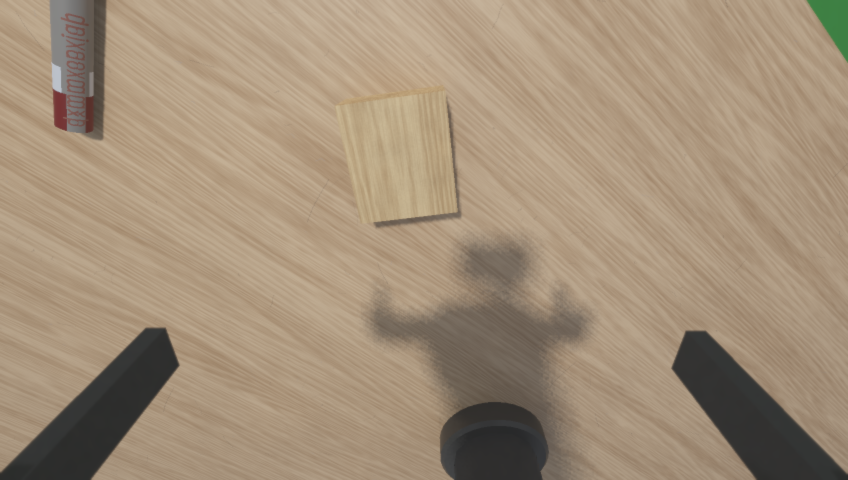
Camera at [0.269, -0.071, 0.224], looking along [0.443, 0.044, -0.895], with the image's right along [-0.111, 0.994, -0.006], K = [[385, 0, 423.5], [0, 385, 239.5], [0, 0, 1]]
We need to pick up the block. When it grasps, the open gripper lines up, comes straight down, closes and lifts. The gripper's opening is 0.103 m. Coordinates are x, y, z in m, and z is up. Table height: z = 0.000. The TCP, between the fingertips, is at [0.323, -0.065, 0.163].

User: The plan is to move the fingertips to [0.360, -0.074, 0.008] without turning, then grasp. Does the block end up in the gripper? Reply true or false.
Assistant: false

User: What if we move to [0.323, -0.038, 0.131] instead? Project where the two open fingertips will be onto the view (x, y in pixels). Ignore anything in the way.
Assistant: [339, 274] and [701, 276]

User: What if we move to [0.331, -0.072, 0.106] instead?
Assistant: [256, 247] and [554, 249]

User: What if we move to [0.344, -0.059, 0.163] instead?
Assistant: [217, 416] and [666, 419]

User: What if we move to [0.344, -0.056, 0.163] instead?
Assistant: [232, 418] and [679, 421]

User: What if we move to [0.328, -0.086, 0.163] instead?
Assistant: [78, 351] and [574, 354]
